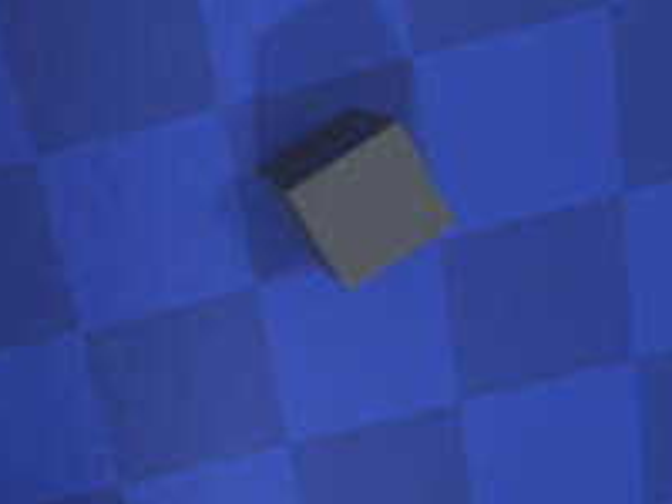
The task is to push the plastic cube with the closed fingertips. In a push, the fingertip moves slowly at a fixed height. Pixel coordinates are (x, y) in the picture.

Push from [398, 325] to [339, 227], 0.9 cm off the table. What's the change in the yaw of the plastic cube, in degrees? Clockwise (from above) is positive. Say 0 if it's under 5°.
35
